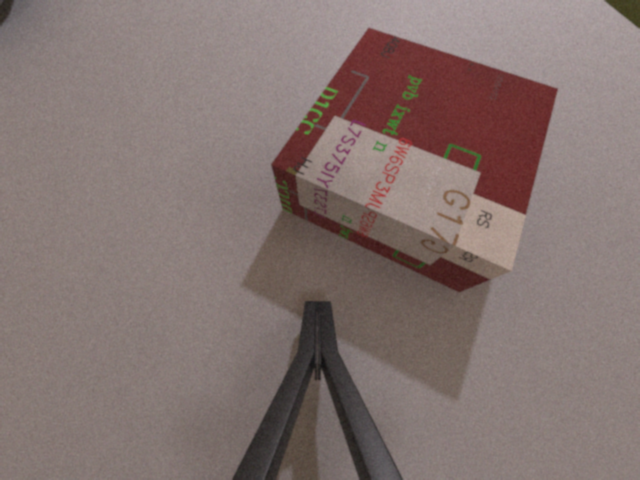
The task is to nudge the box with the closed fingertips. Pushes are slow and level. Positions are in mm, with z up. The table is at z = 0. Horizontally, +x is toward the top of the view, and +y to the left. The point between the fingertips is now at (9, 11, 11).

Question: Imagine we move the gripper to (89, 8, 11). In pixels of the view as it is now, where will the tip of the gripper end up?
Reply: (323, 181)

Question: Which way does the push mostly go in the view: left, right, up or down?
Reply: up

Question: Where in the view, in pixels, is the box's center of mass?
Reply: (411, 152)

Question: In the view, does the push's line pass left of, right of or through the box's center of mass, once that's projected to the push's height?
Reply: Left of it

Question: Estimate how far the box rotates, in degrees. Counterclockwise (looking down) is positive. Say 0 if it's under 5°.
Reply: -18

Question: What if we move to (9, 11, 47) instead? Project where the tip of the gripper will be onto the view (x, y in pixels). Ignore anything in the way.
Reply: (318, 296)

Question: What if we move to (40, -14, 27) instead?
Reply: (367, 242)

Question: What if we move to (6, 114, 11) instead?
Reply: (118, 314)
